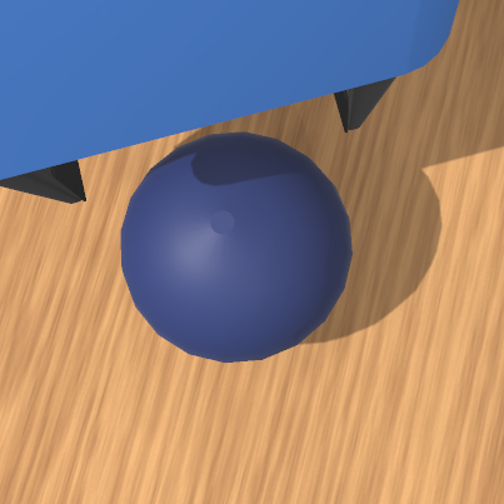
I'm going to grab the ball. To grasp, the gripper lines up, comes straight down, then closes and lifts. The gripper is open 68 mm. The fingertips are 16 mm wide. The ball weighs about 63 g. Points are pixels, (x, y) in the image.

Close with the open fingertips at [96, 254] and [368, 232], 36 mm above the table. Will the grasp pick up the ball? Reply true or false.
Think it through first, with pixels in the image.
Way in: clear.
The fingers overlap it by 23 mm from their tips.
Width at the pads: 55 mm
Once gripped, the pads press on it about 10° from head-on.
Weight: about 63 g
Center of mass: [237, 246], 1 mm horizontally from the middle of where it's gripped
The pads can hold that.
Answer: true
